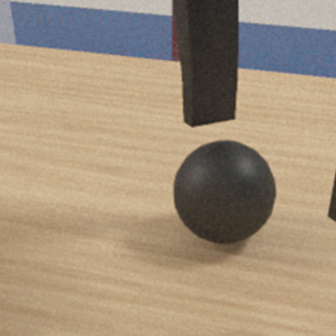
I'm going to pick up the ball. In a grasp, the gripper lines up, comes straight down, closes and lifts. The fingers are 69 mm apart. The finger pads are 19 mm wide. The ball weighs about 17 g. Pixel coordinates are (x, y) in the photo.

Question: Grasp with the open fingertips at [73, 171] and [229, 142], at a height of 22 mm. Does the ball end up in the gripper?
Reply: No.
